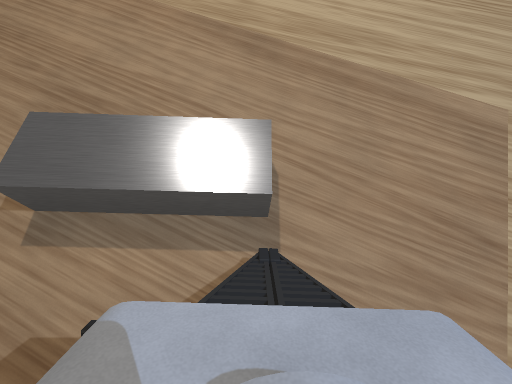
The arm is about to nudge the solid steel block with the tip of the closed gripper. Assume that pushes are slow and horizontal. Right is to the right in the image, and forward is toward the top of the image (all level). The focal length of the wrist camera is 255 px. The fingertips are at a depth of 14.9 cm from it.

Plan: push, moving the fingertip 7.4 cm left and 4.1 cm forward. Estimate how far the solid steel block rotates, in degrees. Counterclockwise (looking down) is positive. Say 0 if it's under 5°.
0
